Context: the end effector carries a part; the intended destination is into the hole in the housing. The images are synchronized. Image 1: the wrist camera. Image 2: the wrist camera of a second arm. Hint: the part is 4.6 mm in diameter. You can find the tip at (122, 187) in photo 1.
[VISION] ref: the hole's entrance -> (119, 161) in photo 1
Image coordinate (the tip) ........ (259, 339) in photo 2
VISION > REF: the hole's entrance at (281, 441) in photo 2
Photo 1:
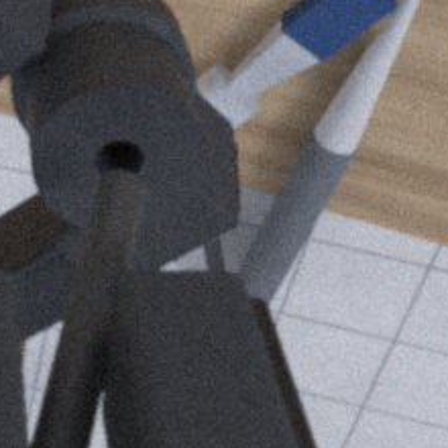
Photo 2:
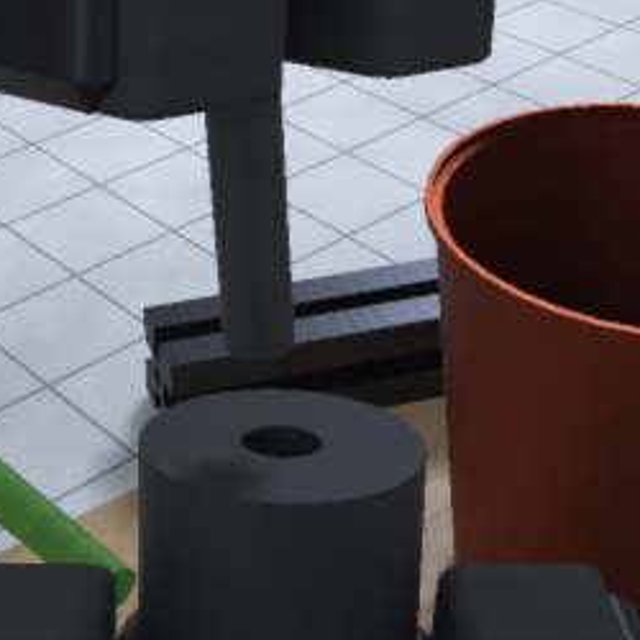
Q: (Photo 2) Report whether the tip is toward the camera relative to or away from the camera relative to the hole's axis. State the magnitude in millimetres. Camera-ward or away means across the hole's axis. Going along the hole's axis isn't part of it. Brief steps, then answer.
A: Photo 2: tip at (259, 339), hole at (281, 441)
Photo 1: tip at (122, 187), hole at (119, 161)
Let g be the gap along the axis, d the offset away from photo 2's camera, and s the offset to the right in photo 2
s ≈ -1.6 mm
In photo 2 it looks 6.4 mm out along the axis: 0.92 g + 0.39 d = 6.4
In photo 1 it looks -0.3 mm across the axis (right is positive): 0.9 d + 0.44 s = -0.3
Solving: g = 6.8 mm, d = 0.4 mm
Answer: Away, 0.4 mm
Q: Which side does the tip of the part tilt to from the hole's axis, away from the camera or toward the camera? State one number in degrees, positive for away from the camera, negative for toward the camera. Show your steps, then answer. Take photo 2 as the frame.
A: If it were straight, the part would be seen about 71° from end-on
It's seen about 54° from end-on
Its tail end leans 71 - 54 = 17° toward the camera, so its tip points away from the camera
Answer: 17
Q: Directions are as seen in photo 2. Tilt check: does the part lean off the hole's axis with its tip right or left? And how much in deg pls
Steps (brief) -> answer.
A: Tip at (259, 339)
10 mm back along its center line: (249, 207)
If it were straight, that would be at (262, 188)
The difference has a component of 11.5 px left
At about 16.24 px/mm, that's 11.5 / 16.24 = 0.7 mm
Its tail end leans asin(0.7 / 10) = 4° that way, so its tip points right
Answer: Right, 4°
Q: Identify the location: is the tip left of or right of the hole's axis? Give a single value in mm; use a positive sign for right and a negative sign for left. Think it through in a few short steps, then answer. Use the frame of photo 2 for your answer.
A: Tip at (259, 339), hole at (281, 441)
Gap along the axis ≈ 6.7 mm
Pushed straight in, it lands at (256, 437)
Its miss has a component of 24.7 px left
Scale that way ≈ 15.44 px/mm
Offset = 24.7 / 15.44 = 1.6 mm
Answer: -1.6
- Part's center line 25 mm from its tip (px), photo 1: (73, 392)
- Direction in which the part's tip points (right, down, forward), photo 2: [0.10, 0.86, 0.51]
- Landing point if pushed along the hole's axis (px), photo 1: (114, 149)
